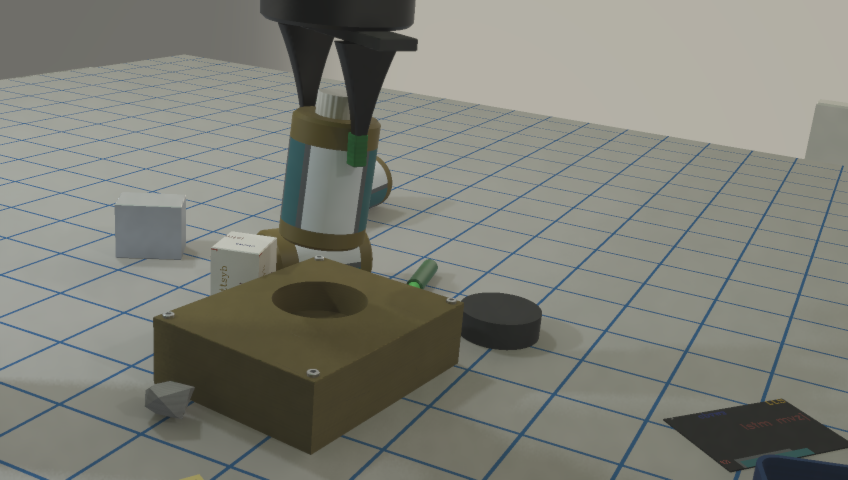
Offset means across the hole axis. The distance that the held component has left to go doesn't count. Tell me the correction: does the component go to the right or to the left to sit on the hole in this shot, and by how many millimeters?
To the right, 1.1 millimeters
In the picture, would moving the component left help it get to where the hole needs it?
No
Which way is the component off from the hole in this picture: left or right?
left
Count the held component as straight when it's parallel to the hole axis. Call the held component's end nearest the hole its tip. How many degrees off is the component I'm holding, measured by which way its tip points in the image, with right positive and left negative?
-4°
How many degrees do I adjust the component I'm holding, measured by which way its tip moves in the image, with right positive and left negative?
4°
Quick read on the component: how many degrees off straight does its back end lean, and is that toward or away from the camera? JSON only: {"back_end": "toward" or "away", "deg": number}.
{"back_end": "away", "deg": 2}
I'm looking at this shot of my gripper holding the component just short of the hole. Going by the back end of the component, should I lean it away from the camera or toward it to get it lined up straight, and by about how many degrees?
Toward the camera, 2°
